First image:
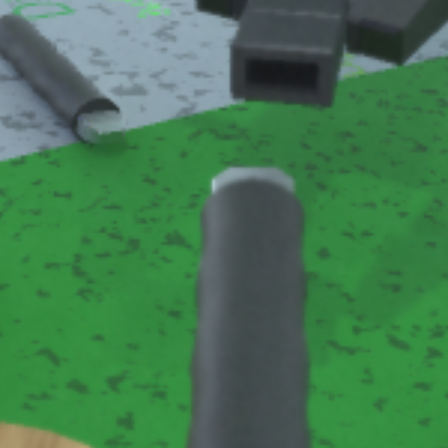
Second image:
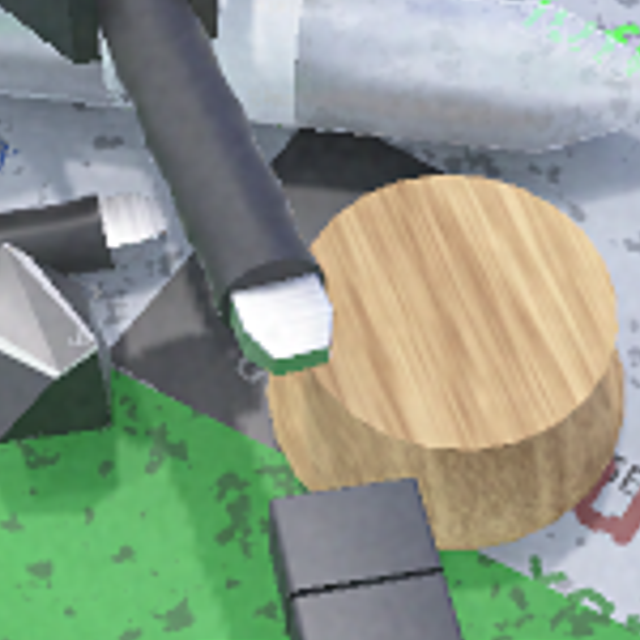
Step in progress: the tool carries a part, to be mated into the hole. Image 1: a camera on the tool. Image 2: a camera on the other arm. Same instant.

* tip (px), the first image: [253, 176]
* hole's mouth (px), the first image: [281, 76]
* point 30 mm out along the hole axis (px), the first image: [245, 201]
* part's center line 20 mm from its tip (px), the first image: [251, 276]
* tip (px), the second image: [302, 361]
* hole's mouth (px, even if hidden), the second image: [340, 511]
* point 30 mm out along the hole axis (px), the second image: [279, 273]
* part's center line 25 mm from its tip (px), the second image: [226, 194]
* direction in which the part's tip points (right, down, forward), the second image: [0.37, 0.79, -0.48]
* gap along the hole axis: 20.4 mm
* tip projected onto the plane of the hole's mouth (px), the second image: [345, 526]
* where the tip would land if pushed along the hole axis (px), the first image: [277, 94]
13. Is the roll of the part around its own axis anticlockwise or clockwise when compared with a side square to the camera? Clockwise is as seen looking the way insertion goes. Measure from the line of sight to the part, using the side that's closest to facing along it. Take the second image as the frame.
anticlockwise
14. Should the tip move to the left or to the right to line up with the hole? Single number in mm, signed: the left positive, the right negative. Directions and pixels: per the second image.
0.0
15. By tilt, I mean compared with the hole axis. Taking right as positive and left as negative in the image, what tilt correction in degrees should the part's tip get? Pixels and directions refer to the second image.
-8°
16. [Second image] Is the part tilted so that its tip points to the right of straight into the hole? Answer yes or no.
yes
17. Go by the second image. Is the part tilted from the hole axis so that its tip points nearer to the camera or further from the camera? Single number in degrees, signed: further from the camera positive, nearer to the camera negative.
1
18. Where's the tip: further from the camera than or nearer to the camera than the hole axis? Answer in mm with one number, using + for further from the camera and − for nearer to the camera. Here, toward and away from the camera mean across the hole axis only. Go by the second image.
2.9
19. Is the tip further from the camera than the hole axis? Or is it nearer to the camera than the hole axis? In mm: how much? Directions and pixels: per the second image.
2.9 mm further
